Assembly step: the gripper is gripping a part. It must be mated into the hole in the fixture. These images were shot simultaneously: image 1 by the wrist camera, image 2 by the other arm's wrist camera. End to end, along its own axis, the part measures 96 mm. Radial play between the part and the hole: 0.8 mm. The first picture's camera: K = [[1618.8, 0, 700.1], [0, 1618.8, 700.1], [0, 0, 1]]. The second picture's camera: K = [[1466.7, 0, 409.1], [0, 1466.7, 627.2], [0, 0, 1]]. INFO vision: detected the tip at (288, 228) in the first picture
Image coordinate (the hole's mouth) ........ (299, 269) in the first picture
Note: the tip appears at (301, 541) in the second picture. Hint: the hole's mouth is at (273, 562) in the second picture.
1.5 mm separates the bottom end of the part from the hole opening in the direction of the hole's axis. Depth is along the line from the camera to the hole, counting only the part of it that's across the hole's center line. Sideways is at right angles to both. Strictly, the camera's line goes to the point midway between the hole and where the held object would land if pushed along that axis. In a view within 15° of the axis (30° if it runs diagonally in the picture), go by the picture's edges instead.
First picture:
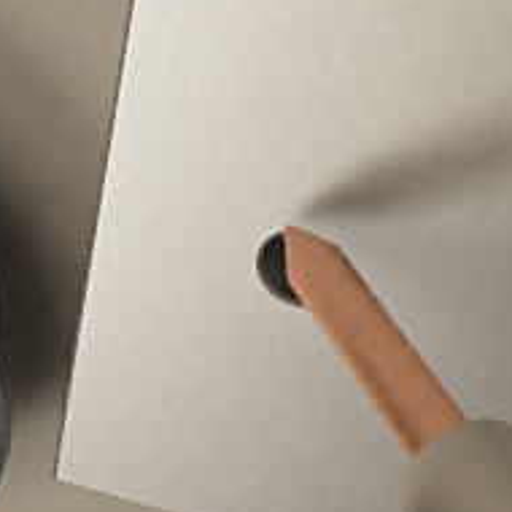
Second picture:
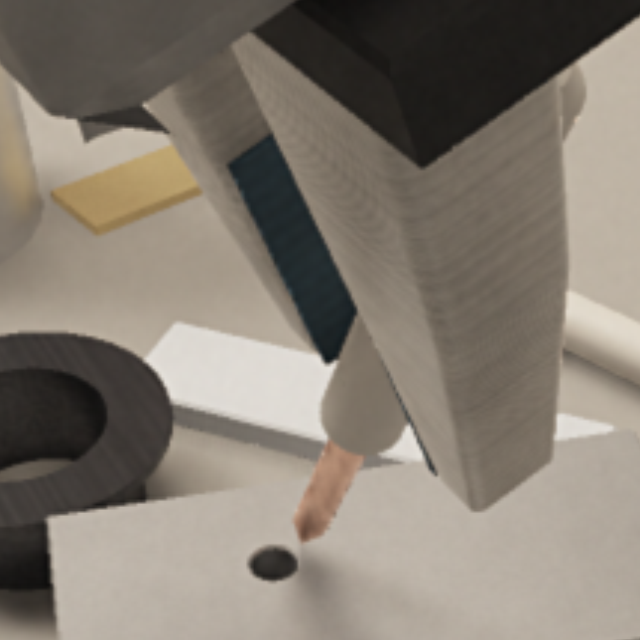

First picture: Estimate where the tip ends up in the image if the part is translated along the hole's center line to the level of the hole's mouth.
(291, 219)

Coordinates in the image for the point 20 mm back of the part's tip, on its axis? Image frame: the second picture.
(331, 480)

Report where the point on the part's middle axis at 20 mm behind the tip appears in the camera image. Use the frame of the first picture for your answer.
(377, 352)

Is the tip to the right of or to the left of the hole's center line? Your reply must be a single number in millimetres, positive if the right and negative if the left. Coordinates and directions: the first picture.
-1.9

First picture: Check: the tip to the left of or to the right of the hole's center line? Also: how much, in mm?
1.9 mm left

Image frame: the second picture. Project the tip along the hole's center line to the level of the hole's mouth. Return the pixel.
(302, 549)

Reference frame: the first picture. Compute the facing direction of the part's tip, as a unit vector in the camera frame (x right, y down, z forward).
[-0.47, -0.62, 0.62]

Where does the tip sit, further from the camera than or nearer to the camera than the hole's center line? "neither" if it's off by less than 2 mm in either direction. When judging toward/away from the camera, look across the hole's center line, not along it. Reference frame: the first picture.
Nearer

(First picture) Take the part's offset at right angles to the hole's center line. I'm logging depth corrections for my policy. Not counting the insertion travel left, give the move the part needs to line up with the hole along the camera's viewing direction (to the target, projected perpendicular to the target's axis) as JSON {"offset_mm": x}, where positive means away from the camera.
{"offset_mm": 4.0}

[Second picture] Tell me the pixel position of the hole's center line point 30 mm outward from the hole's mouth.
(257, 381)
